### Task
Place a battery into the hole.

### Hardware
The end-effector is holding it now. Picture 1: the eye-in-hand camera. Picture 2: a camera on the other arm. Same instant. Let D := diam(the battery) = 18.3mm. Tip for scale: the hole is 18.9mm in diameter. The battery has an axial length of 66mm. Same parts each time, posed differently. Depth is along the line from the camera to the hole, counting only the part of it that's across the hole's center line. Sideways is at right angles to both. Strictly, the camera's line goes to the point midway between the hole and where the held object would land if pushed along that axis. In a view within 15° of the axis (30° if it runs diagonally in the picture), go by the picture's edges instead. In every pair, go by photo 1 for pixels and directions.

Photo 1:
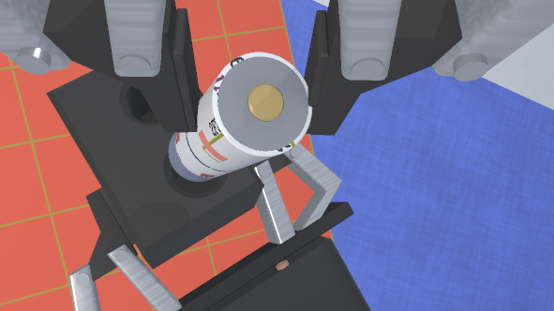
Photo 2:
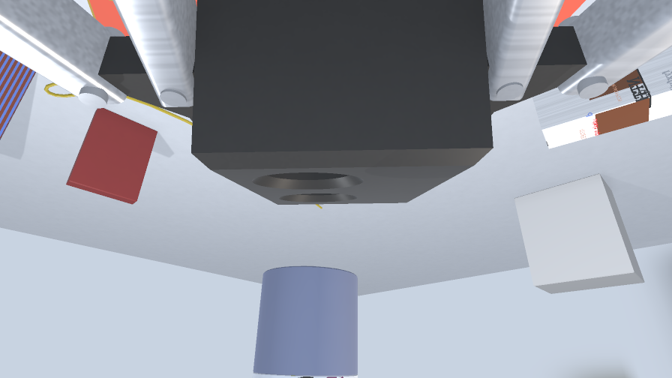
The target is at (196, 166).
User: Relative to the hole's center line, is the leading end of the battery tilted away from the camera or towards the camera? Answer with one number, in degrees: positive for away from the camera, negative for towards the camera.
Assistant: 13

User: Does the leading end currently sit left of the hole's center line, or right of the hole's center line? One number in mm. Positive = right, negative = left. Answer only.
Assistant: 0.5
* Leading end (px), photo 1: (198, 152)
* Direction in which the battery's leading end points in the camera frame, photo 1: [-0.27, 0.05, 0.96]
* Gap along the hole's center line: 18.6 mm

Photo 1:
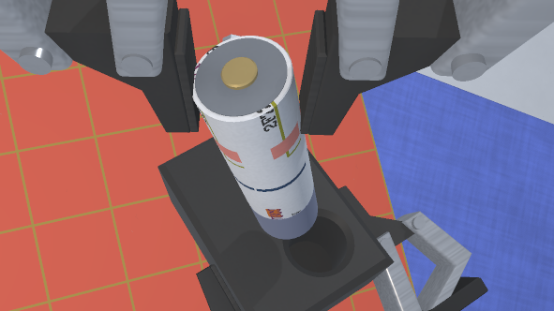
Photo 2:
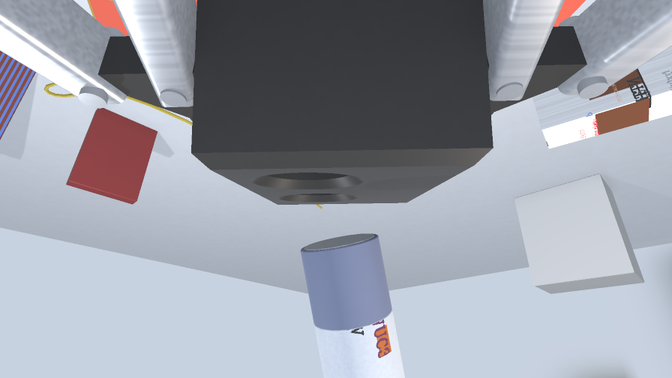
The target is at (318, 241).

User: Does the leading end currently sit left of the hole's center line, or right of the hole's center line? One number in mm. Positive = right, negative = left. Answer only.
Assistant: -12.3
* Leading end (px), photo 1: (287, 210)
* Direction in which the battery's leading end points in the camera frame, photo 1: [0.21, 0.40, 0.89]
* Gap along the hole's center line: 12.2 mm

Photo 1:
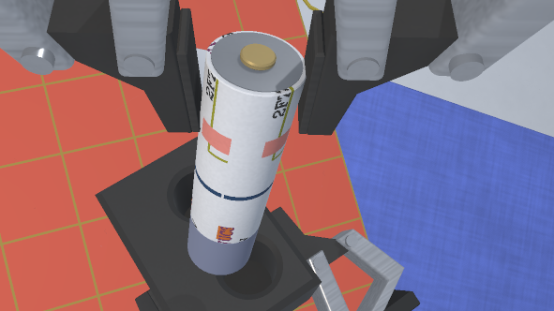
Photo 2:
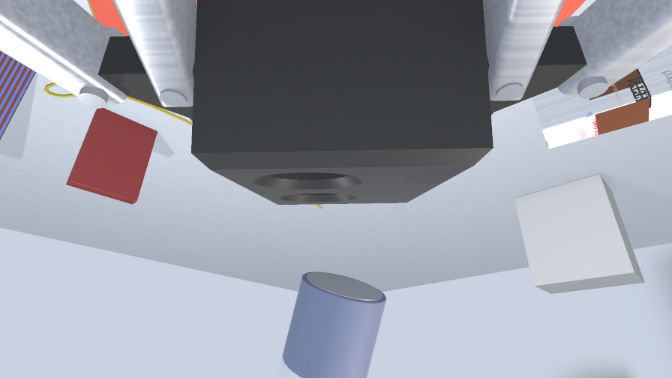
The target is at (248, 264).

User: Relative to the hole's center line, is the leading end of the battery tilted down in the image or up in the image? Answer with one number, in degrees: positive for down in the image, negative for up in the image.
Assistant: 14

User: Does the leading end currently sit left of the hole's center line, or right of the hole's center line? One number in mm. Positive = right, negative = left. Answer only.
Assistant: -8.5
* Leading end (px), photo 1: (219, 246)
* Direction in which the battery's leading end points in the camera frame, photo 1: [-0.14, 0.60, 0.79]
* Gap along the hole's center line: 21.4 mm

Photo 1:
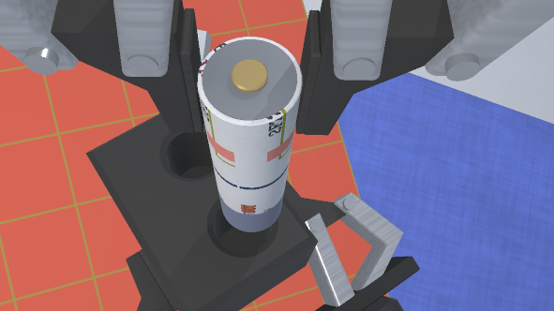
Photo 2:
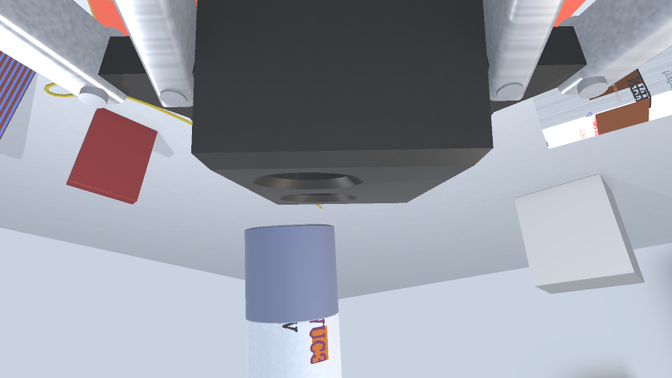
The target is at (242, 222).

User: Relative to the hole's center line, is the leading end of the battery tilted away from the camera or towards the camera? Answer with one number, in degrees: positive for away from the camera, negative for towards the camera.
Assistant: 2

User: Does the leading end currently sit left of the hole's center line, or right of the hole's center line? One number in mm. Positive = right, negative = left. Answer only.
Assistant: 2.7
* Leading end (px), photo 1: (251, 203)
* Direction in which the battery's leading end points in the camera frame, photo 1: [0.02, 0.36, 0.93]
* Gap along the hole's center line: 9.2 mm
